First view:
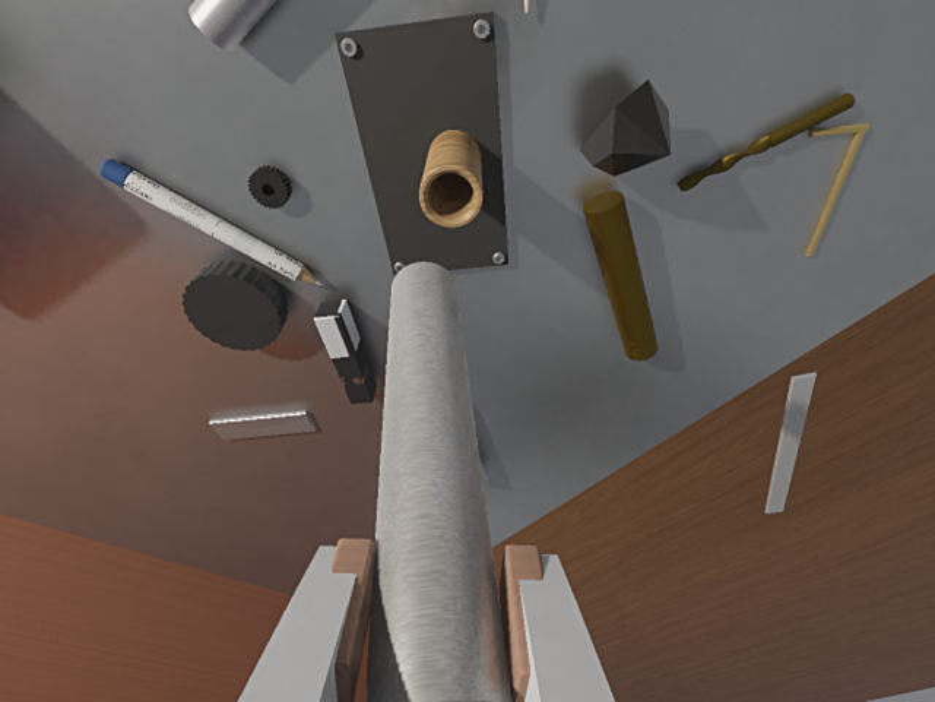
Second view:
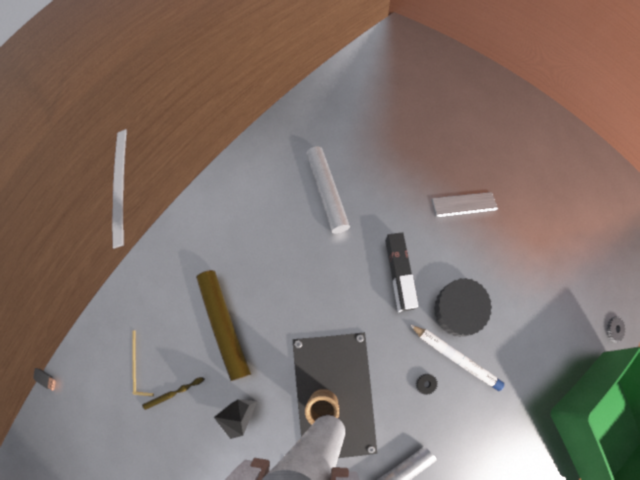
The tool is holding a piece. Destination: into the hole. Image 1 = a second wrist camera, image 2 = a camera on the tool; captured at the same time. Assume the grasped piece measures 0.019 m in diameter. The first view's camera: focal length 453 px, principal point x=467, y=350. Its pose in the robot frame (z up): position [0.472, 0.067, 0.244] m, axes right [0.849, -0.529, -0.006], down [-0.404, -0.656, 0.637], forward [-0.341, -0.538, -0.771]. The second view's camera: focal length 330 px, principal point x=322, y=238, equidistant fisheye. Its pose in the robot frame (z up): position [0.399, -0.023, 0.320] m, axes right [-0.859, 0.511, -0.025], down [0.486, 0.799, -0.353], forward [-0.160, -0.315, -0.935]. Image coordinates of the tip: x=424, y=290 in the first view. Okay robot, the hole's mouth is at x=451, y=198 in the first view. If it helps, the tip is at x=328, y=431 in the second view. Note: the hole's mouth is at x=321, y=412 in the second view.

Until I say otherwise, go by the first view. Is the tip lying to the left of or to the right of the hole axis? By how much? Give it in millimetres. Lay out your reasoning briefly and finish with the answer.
Tip at x=424, y=290, hole at x=451, y=198
Gap along the axis ≈ 71.0 mm
Pushed straight in, it lands at x=437, y=199
Its miss has a component of 12.9 px left
Scale that way ≈ 2.42 px/mm
Offset = 12.9 / 2.42 = 5.3 mm
Answer: 5.3 mm left

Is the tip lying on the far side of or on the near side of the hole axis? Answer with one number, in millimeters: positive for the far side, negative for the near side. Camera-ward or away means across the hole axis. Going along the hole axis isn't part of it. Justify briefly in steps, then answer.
Tip at x=424, y=290, hole at x=451, y=198
Gap along the axis ≈ 71.0 mm
Pushed straight in, it lands at x=437, y=199
Its miss has a component of 3.0 px to the far side
Scale that way ≈ 2.36 px/mm
Offset = 3.0 / 2.36 = 1.3 mm
Answer: 1.3

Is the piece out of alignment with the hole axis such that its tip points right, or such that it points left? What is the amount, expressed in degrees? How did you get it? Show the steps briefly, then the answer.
Tip at x=424, y=290
50 mm back along its center line: x=428, y=419
If it were straight, that would be at x=405, y=418
The difference has a component of 23.6 px right
At about 4.78 px/mm, that's 23.6 / 4.78 = 4.9 mm
Its tail end leans asin(4.9 / 50) = 6° that way, so its tip points left
Answer: 6° left
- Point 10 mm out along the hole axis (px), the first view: x=450, y=207
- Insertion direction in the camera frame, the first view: [0.01, -0.64, 0.77]
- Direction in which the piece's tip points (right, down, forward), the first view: [-0.09, -0.64, 0.76]
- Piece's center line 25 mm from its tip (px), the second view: x=322, y=441
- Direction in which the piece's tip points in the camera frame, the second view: [0.12, 0.36, 0.92]
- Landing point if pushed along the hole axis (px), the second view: x=329, y=411
